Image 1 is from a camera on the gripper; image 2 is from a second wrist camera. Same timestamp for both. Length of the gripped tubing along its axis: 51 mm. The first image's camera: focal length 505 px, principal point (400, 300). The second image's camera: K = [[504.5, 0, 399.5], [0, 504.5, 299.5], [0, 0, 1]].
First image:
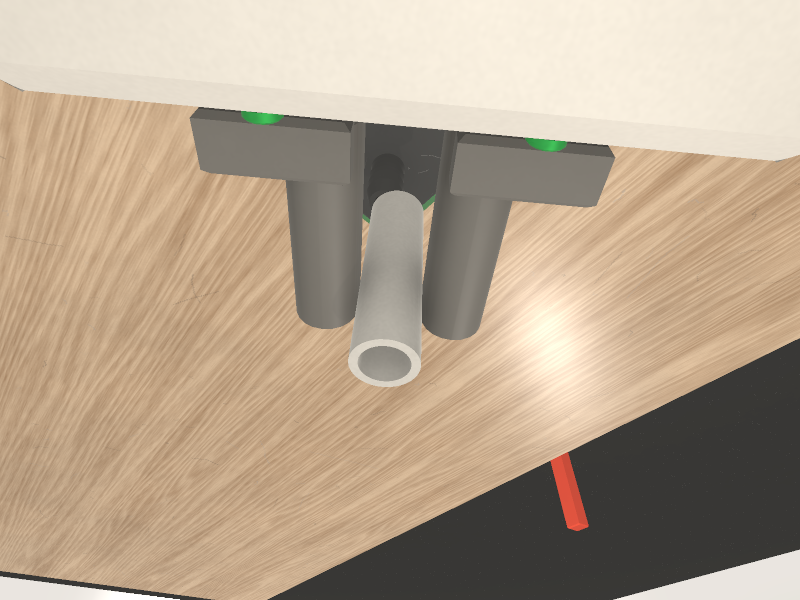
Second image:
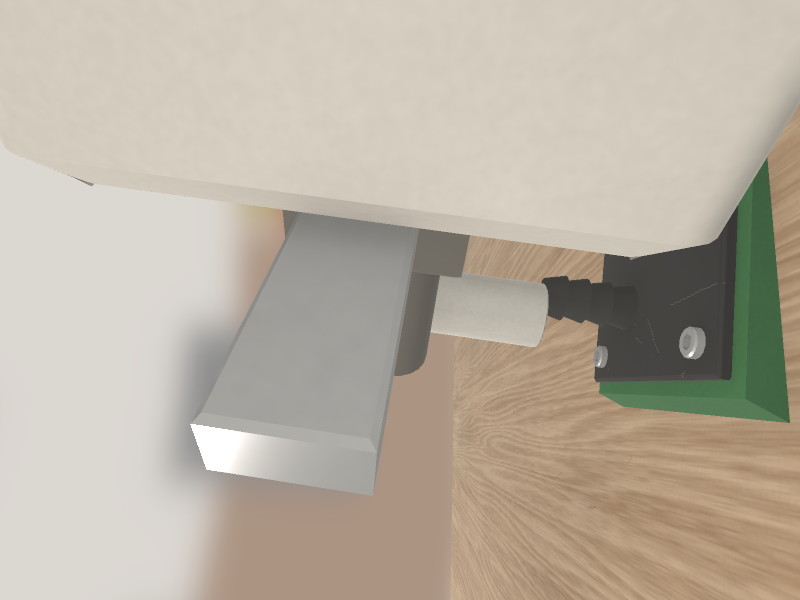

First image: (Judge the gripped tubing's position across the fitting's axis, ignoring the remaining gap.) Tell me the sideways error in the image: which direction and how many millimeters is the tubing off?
Right, 3.8 mm
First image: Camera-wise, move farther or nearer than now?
Nearer
